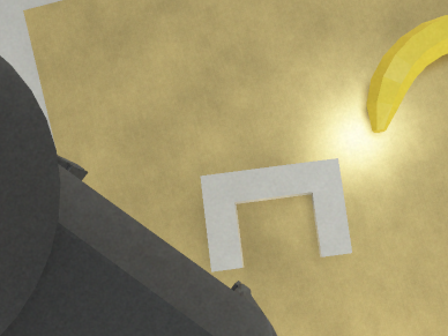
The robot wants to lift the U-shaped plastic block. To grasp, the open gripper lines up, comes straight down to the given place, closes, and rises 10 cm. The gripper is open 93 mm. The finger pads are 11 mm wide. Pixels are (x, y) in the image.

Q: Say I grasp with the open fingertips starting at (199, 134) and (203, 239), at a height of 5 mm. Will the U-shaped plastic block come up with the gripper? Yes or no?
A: No
